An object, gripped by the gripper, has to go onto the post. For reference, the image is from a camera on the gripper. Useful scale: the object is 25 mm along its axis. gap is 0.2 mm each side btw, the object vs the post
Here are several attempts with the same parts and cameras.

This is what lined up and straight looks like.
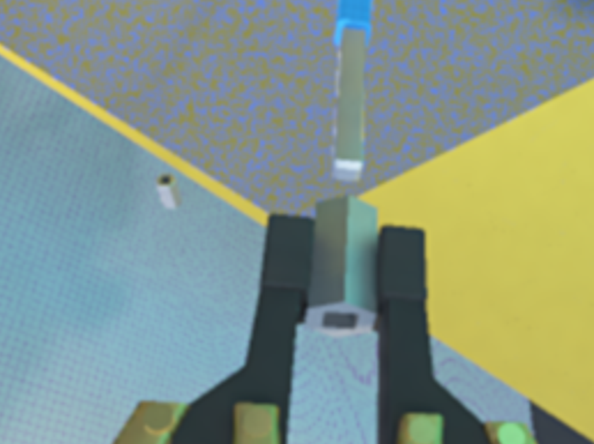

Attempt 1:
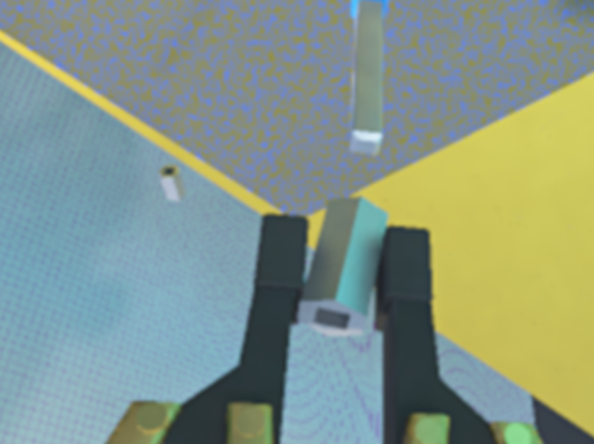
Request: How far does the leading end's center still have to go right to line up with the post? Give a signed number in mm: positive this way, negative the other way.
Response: 1.5
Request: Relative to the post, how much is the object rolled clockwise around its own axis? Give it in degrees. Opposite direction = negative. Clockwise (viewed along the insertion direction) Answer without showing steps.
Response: 0.0
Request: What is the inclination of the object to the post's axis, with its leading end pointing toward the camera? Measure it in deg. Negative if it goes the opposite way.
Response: -1.2
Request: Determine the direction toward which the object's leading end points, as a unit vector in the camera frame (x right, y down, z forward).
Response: [0.16, -0.79, 0.59]

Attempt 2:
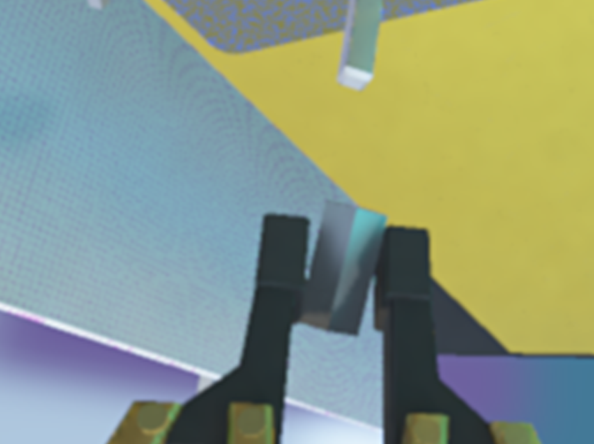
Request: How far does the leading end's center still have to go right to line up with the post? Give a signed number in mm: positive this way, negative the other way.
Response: -4.2
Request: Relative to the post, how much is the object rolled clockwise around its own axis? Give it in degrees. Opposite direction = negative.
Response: -15.0
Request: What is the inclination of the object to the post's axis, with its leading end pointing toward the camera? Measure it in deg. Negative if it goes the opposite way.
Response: 18.9
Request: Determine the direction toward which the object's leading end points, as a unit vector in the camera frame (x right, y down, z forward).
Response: [0.24, -0.97, 0.06]

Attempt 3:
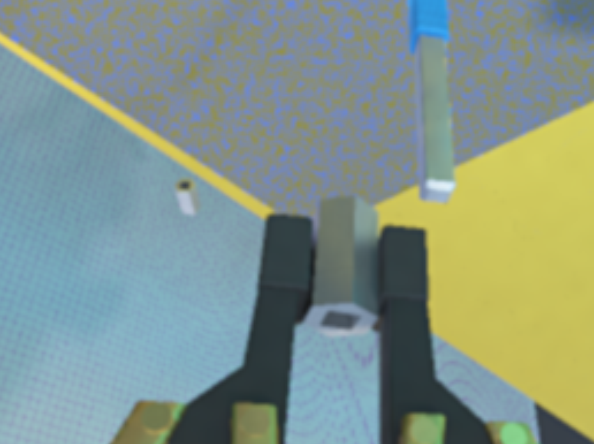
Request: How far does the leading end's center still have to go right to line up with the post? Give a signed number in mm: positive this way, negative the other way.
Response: 19.4
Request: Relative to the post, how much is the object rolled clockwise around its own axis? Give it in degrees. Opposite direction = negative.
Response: 9.9
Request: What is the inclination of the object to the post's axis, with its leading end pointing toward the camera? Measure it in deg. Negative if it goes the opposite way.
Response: 0.0
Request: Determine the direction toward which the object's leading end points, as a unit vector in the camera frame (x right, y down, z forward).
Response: [0.00, -0.82, 0.58]
